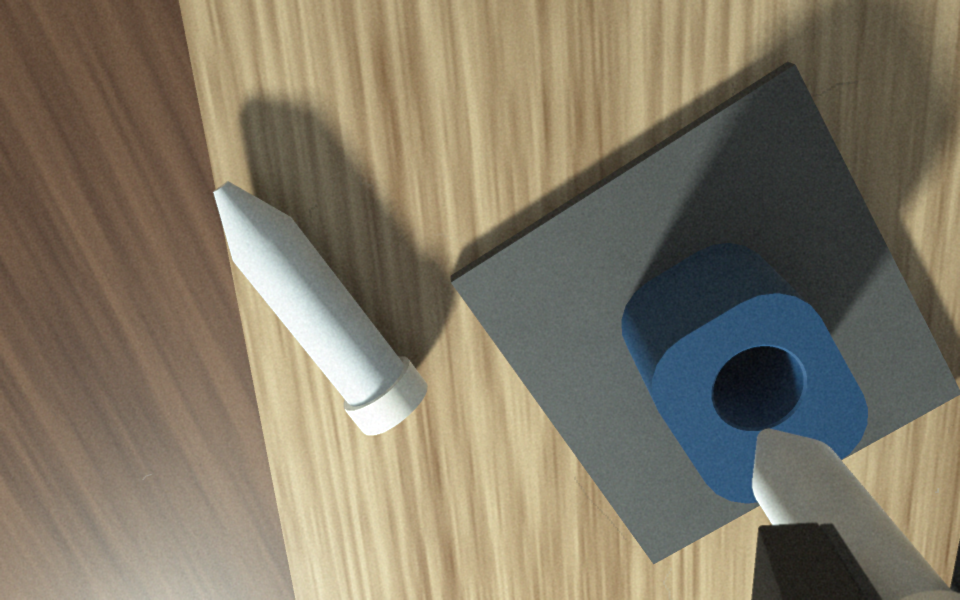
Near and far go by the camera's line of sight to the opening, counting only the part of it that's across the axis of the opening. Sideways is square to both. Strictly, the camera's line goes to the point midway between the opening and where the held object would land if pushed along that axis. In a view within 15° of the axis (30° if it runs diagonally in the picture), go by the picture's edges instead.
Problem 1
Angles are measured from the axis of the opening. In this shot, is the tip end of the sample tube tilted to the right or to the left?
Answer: It's tilted to the left.

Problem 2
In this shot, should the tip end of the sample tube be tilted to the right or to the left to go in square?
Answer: It should be tilted to the right.

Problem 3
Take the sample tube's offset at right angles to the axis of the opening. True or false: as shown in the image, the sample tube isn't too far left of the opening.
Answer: False
